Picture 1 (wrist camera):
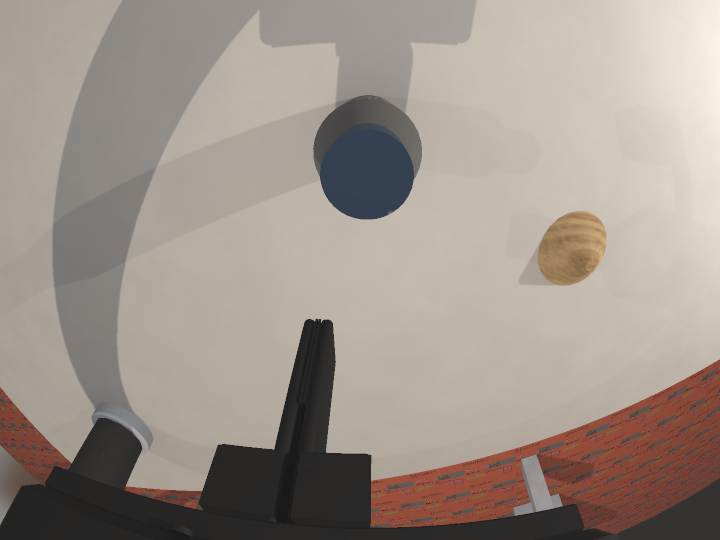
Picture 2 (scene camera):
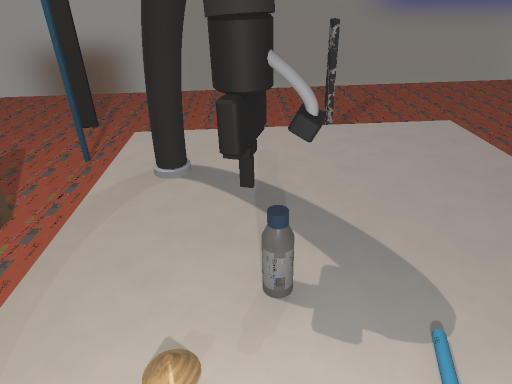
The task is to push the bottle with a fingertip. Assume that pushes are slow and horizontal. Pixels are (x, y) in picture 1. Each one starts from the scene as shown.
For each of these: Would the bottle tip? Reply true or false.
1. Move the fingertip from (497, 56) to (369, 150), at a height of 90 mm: true
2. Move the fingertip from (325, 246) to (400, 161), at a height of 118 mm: true
